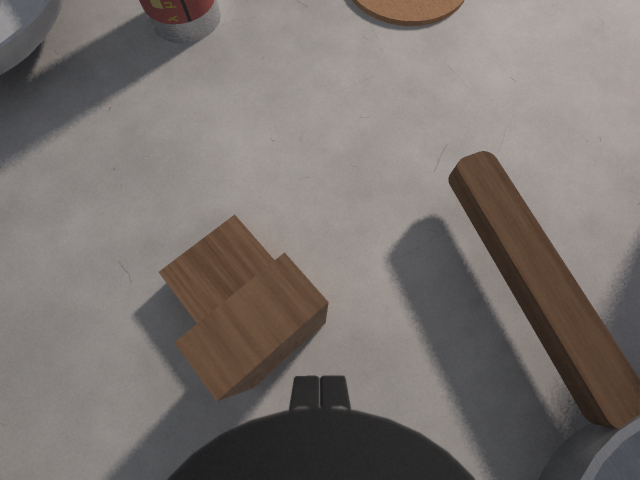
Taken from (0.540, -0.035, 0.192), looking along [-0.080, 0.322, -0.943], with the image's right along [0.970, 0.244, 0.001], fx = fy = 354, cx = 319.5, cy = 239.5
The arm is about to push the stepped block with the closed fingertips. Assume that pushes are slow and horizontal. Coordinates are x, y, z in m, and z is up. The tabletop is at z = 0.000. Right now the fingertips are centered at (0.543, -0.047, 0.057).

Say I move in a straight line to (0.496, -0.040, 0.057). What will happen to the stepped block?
It slides, and turns clockwise by about 35° (seen from above).

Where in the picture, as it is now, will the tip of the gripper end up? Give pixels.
(197, 347)

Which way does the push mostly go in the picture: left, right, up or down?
left

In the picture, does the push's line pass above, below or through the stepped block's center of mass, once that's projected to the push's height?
Below it
